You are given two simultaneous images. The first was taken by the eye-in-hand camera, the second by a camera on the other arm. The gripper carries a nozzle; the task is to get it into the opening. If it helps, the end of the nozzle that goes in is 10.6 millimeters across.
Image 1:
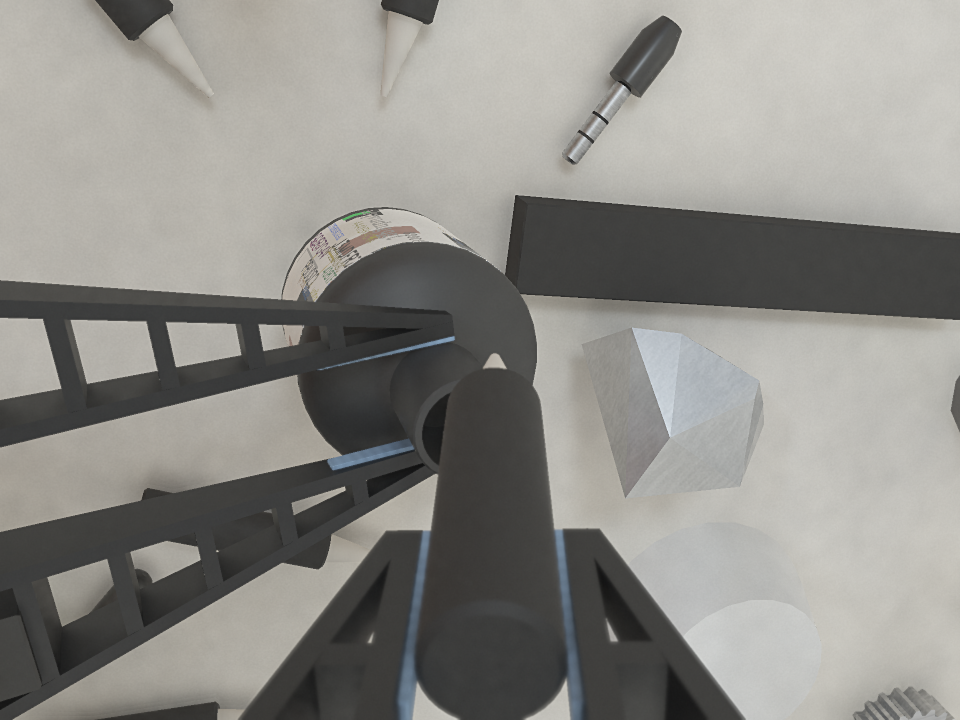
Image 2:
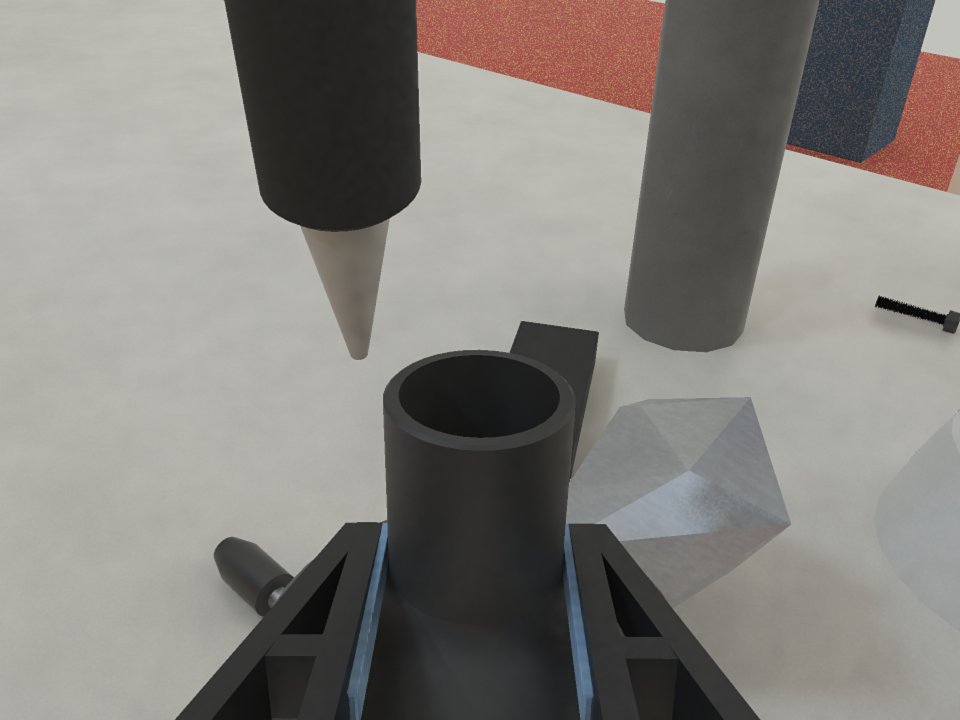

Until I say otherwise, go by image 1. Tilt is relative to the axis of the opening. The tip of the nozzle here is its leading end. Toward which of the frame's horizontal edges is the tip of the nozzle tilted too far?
Toward the top edge
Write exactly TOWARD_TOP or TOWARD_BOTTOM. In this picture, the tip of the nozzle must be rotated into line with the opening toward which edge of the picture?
TOWARD_BOTTOM
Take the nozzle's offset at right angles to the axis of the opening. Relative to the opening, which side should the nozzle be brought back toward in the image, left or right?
Left
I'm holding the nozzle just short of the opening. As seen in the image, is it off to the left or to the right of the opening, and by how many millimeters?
To the right, 5.5 mm
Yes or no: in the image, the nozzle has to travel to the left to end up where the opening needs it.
Yes
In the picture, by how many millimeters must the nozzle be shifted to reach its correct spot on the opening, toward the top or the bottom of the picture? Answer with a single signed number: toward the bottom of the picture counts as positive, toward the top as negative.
+15.1 mm
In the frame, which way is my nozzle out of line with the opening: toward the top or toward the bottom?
top
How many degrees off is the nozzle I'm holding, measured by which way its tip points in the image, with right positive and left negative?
17°
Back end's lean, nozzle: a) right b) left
b
